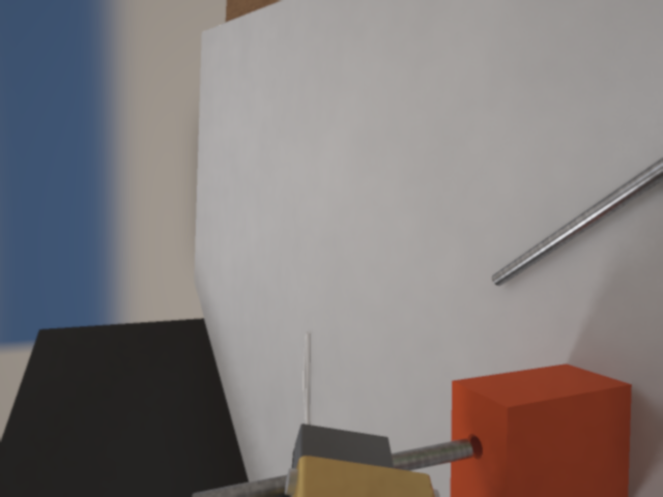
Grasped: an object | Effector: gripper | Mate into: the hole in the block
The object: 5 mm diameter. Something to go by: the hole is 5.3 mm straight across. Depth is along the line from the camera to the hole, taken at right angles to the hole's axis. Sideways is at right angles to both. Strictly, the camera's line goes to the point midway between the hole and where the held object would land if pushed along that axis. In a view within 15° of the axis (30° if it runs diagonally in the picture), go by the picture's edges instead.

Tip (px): (468, 448)
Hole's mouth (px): (474, 446)
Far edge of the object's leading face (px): (465, 448)
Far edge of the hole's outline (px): (469, 447)
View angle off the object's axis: 69°
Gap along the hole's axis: 2.2 mm
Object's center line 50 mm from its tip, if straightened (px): (291, 486)
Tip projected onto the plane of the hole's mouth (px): (475, 446)

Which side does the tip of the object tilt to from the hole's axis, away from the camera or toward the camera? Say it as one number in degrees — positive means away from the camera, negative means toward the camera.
-14

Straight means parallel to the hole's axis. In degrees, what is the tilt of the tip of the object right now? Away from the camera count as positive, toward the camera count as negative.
-14°
